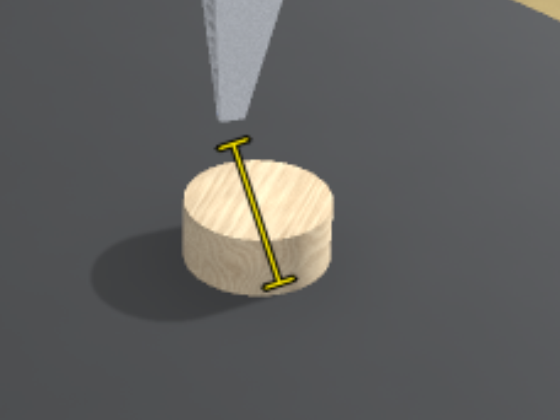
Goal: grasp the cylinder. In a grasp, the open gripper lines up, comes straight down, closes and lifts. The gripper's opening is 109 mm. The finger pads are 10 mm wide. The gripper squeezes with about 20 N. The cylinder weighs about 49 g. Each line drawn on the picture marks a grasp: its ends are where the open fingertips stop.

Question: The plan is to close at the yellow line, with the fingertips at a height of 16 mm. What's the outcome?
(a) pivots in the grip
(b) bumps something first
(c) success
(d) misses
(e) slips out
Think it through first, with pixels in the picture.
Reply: Open fingertips: (233, 143) and (279, 283)
Way in: clear.
The fingers overlap it by 11 mm from their tips.
Width at the pads: 61 mm
Once gripped, the pads press on it head-on.
Weight: about 49 g
Center of mass: (257, 226), 1 mm horizontally from the middle of where it's gripped
The pads can hold that.
Answer: c
